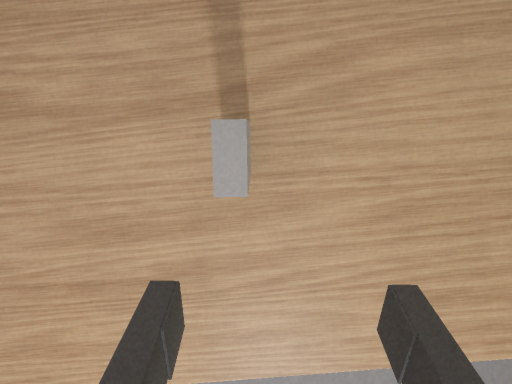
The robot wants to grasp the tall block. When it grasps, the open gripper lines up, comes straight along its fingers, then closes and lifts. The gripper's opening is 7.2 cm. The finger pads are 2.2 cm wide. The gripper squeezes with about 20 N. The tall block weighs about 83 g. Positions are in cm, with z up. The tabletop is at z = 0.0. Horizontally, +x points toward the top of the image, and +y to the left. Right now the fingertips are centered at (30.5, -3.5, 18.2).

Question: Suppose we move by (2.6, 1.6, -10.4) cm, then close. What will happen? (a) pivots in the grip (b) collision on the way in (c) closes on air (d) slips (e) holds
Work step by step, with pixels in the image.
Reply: Open fingertips: (193, 183) and (301, 185)
Their height above the table: 7.7 cm
Way in: clear.
The fingers overlap it by 2.1 cm from their tips.
Width at the pads: 2.2 cm
Once gripped, the pads press on it head-on.
Weight: about 83 g
Center of mass: (235, 152)
The pads can hold that.
Answer: e
